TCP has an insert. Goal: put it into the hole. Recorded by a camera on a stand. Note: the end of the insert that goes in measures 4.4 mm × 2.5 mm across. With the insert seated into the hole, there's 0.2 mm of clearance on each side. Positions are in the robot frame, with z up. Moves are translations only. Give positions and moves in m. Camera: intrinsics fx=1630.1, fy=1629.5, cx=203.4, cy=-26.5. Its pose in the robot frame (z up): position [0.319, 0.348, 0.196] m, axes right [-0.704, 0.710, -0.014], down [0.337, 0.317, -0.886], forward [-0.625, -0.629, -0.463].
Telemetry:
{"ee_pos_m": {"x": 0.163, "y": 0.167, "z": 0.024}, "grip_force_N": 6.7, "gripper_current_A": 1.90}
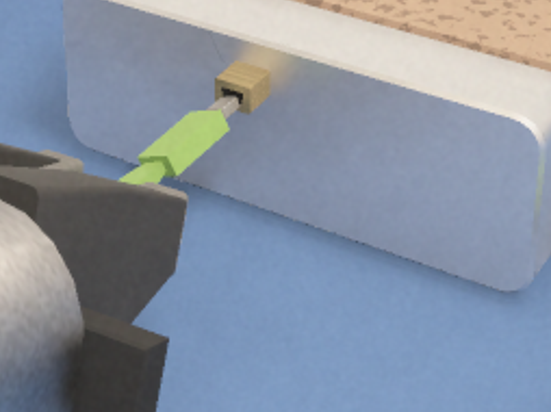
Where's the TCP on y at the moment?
0.167 m

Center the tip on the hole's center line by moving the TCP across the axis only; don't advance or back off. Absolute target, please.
{"x": 0.163, "y": 0.167, "z": 0.025}

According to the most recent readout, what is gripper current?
1.90 A
